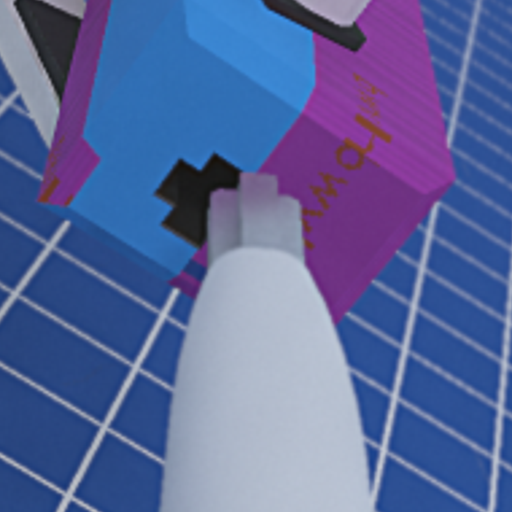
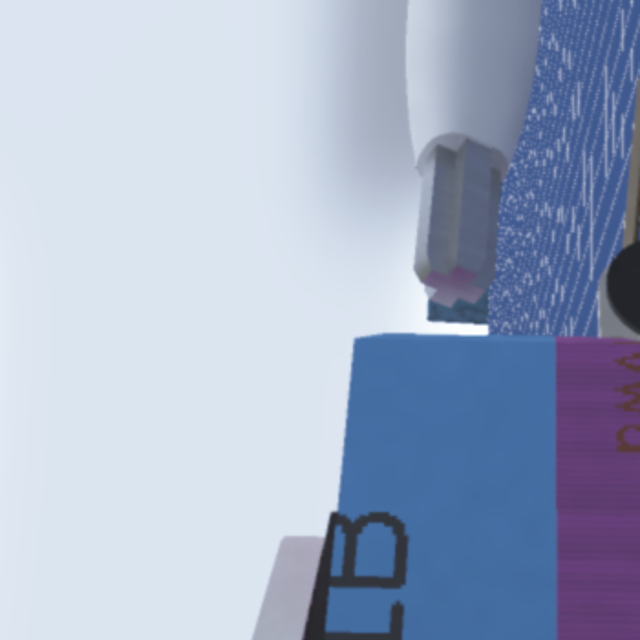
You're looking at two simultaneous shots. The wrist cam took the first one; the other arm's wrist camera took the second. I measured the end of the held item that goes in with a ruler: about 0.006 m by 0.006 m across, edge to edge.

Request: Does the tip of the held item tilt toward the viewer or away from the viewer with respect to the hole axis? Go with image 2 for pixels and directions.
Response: Toward
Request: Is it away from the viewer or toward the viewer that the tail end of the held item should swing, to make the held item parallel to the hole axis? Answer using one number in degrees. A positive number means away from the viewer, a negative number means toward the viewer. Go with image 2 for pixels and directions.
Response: -2.3
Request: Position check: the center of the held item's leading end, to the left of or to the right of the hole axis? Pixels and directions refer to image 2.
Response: Left
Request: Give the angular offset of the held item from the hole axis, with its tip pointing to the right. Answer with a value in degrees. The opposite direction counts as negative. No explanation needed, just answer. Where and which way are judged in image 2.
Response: -1.2
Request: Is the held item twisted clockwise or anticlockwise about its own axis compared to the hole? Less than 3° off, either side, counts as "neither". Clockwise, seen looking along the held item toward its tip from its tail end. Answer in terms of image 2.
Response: Anticlockwise
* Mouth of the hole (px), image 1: [206, 201]
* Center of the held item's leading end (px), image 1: [253, 204]
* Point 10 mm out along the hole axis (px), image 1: [202, 261]
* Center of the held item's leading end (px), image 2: [453, 287]
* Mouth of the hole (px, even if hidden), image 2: [527, 401]
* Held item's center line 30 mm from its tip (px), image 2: [472, 35]
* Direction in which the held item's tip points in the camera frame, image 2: [-0.03, 0.83, -0.56]
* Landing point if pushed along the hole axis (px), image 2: [447, 402]
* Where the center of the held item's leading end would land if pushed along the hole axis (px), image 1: [254, 143]
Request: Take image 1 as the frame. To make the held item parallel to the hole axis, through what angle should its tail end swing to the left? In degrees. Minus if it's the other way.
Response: 1.4
